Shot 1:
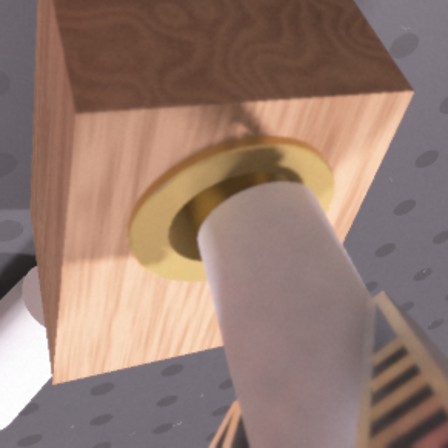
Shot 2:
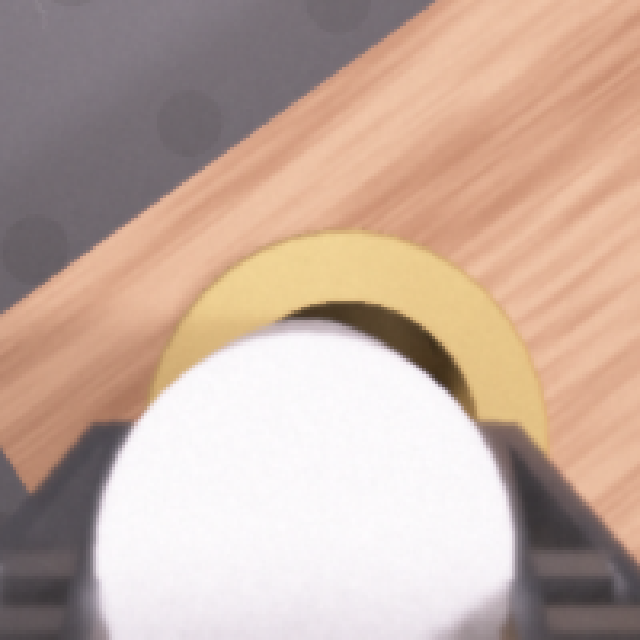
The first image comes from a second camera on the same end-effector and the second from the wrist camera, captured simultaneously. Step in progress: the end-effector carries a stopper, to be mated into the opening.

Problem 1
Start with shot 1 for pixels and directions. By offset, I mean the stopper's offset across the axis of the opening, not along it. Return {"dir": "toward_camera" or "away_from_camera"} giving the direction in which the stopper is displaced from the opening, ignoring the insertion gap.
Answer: {"dir": "toward_camera"}
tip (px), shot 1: (259, 223)
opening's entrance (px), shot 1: (237, 219)
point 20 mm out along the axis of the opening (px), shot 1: (273, 317)
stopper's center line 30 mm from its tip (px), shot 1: (322, 384)
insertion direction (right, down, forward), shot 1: [-0.37, -0.66, 0.65]
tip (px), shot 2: (305, 445)
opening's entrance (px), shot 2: (346, 439)
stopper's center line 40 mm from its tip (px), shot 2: (305, 537)
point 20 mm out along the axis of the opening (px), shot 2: (352, 475)
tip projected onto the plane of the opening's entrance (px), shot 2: (305, 439)
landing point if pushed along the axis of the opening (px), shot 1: (252, 206)
